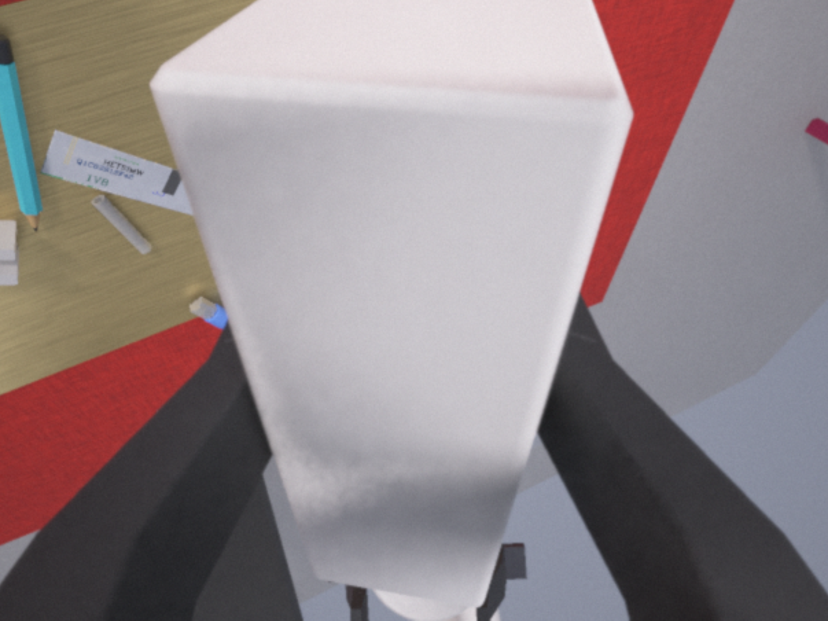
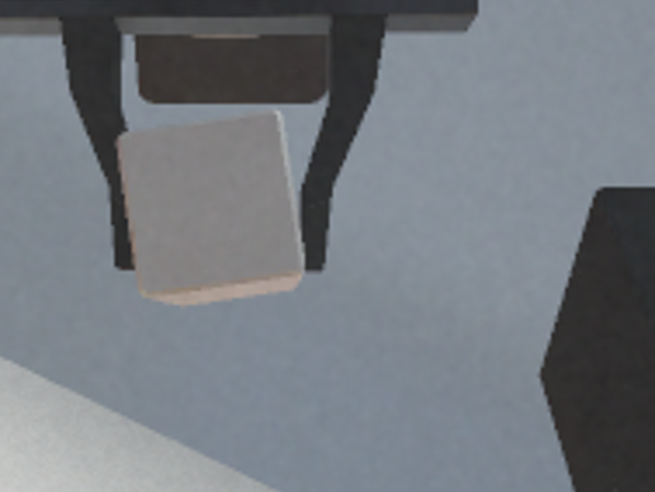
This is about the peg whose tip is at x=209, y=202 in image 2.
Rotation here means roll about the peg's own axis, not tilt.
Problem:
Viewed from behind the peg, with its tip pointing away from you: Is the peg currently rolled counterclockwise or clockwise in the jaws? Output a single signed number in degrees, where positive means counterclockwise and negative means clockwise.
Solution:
-9

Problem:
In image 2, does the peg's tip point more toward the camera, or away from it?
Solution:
Toward

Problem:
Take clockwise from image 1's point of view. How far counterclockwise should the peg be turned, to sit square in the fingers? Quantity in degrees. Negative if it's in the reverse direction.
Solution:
9

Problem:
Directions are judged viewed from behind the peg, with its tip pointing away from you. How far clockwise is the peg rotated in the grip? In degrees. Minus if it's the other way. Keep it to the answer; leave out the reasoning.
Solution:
9
